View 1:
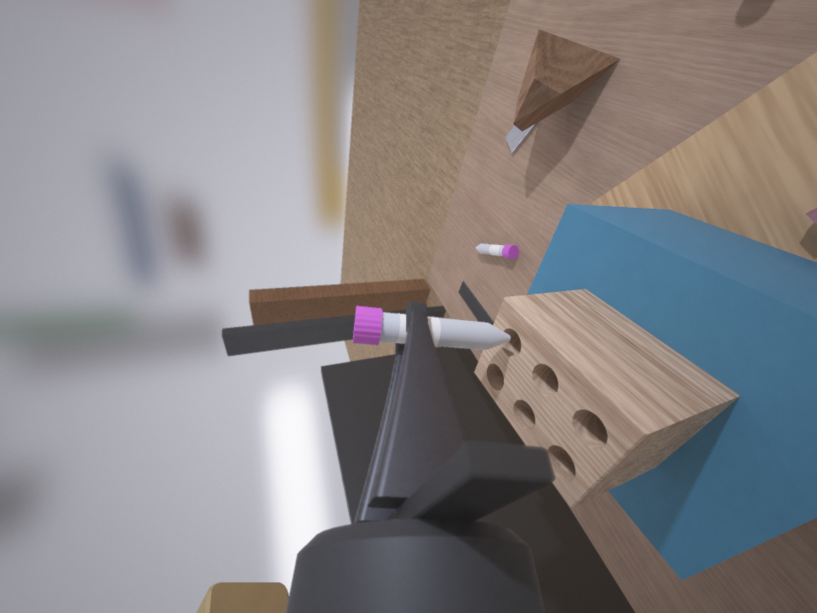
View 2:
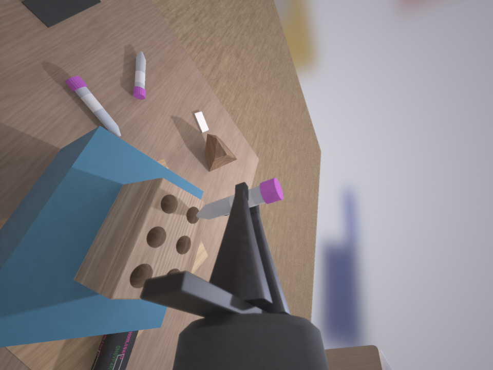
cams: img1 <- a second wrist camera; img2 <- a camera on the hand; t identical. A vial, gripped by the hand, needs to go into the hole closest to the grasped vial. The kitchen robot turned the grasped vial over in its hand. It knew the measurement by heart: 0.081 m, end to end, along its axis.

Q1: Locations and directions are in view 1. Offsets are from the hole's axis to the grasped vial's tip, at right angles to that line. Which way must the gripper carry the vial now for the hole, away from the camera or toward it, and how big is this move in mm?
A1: Away from the camera, 1.7 mm.
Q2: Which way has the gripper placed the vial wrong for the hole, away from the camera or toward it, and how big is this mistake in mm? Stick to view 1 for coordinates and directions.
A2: Toward the camera, 1.7 mm.
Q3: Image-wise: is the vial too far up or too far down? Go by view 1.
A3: Too far up
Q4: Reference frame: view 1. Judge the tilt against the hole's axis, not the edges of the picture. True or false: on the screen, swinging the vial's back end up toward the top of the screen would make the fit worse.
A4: True
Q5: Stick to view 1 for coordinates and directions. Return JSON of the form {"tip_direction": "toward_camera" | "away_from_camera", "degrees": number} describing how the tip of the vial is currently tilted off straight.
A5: {"tip_direction": "toward_camera", "degrees": 10.0}
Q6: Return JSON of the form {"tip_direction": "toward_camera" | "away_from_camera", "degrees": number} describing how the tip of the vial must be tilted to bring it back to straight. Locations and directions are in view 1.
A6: {"tip_direction": "away_from_camera", "degrees": 10.0}
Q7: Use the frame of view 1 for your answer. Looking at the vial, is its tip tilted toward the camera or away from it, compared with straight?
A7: toward
